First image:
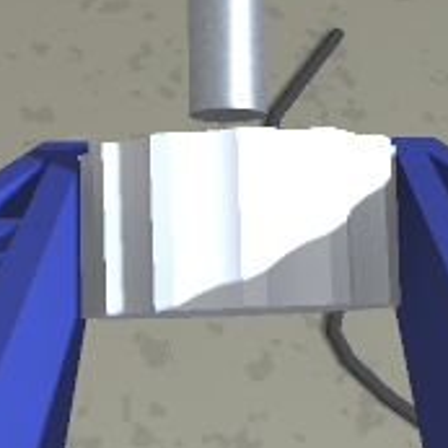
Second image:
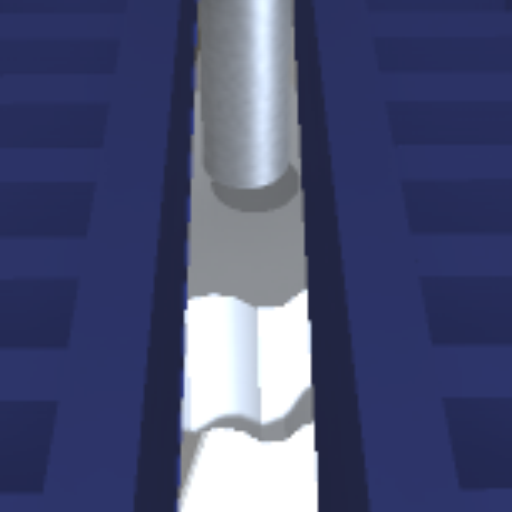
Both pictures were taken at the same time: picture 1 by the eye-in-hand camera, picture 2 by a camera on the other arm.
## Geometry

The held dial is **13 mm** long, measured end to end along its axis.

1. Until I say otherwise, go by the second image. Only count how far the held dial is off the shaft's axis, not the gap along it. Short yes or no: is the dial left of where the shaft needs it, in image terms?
No
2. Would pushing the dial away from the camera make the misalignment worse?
Yes
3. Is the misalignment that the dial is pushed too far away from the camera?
Yes
